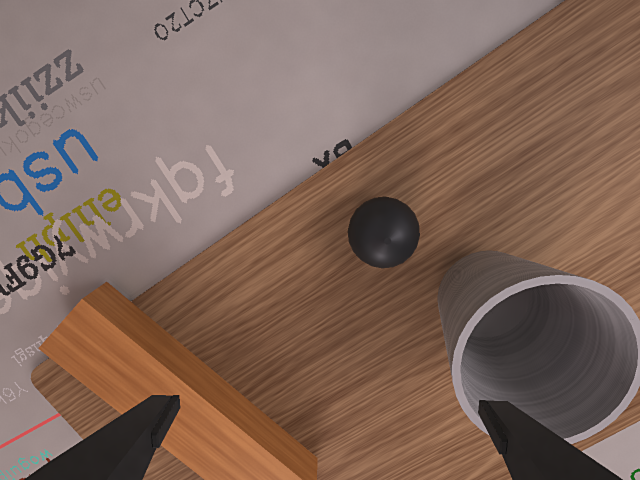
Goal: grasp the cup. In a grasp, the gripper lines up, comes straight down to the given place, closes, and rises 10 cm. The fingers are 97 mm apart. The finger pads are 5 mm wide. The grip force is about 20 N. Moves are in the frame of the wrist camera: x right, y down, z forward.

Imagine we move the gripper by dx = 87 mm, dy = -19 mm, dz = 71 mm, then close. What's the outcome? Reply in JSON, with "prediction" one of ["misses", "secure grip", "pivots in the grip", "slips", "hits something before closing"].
{"prediction": "secure grip"}

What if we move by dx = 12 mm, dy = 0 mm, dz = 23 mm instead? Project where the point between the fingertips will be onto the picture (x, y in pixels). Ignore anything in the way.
[359, 381]

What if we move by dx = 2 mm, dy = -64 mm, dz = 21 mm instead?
[332, 210]

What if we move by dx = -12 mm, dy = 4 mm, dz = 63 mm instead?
[298, 364]

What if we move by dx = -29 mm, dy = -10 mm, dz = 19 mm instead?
[249, 357]
